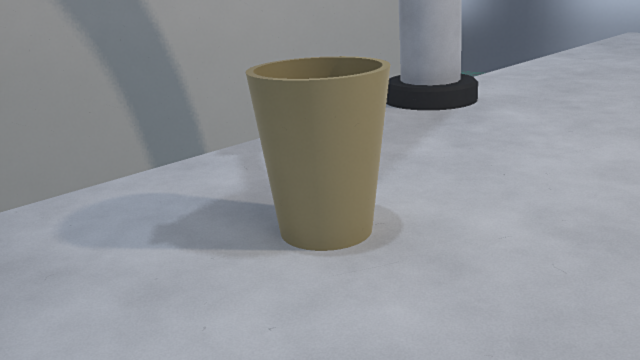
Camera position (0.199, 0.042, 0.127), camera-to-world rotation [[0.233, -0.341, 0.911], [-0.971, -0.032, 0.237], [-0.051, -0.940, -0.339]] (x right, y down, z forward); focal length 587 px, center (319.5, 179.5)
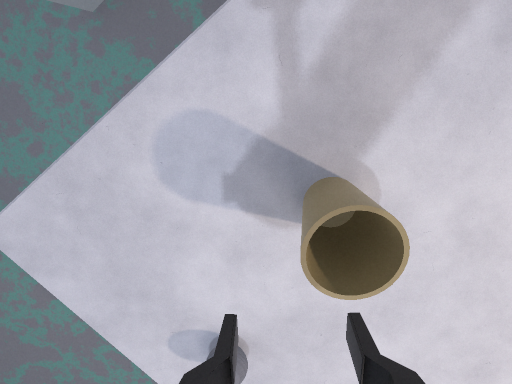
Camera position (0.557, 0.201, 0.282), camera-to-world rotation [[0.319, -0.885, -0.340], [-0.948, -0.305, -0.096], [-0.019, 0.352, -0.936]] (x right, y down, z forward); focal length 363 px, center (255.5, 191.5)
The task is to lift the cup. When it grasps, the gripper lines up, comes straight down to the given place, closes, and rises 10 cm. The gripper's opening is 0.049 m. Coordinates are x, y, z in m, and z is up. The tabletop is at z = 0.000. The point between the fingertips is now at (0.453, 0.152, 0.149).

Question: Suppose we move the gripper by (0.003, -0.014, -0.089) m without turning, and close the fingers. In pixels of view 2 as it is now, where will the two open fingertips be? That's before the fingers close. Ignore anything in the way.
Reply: (267, 237) and (339, 236)

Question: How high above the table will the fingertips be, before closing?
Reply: 0.060 m

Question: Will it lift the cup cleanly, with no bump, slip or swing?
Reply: Yes

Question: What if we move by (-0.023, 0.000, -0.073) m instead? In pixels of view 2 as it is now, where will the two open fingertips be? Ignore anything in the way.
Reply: (234, 276) and (308, 274)

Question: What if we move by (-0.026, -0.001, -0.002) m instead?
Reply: (224, 365) and (326, 364)

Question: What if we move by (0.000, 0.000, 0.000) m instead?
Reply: (238, 327) and (347, 325)

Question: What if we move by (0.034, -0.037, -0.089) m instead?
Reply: (315, 208) and (389, 206)

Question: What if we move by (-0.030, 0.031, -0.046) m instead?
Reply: (178, 296) and (261, 295)

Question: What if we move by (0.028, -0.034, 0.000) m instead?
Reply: (332, 298) and (446, 296)

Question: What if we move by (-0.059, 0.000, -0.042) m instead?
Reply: (213, 351) and (293, 350)
